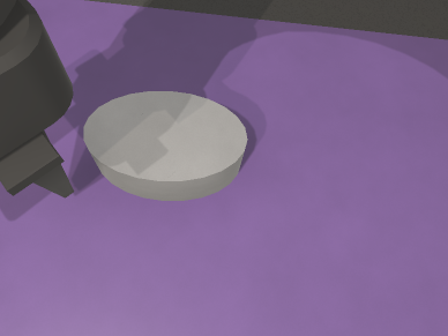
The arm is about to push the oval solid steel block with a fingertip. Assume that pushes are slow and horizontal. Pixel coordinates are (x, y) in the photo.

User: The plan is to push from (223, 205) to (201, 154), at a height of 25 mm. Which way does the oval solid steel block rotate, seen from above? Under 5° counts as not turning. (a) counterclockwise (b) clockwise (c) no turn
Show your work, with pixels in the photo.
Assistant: In the photo, it goes mostly up.
The center of mass is at (166, 146).
The push's line passes right of the center of mass.
Pushing up, right of the center of mass, turns it counterclockwise.
Answer: a
